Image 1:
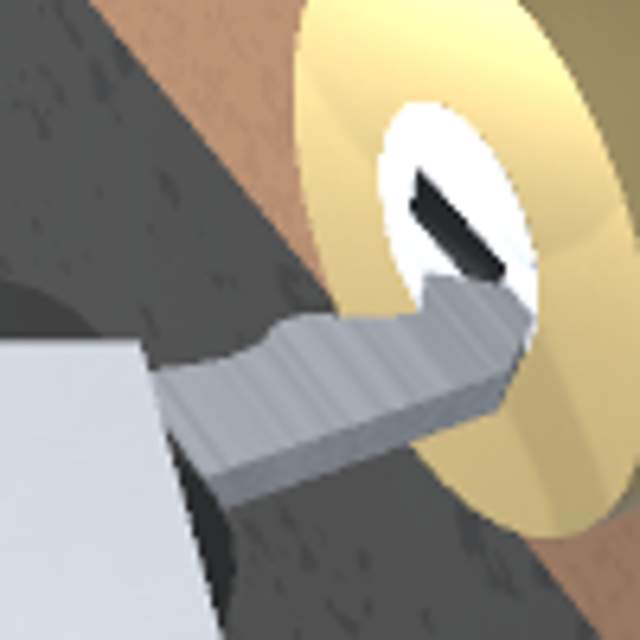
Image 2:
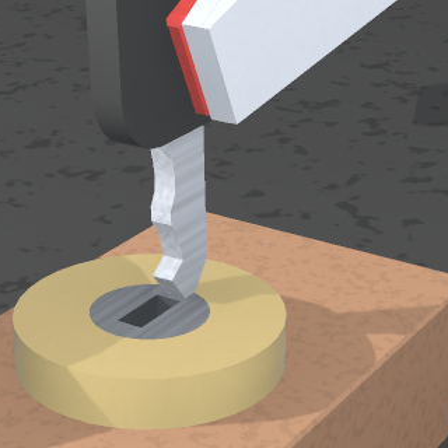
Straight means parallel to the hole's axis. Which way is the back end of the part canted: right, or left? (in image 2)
It's canted left.
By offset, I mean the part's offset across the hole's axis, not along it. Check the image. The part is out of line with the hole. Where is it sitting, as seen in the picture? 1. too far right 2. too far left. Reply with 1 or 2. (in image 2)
1
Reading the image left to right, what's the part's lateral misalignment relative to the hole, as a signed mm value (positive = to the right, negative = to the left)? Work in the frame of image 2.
+3.4 mm
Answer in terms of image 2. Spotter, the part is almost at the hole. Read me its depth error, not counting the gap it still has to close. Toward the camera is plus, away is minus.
-4.1 mm
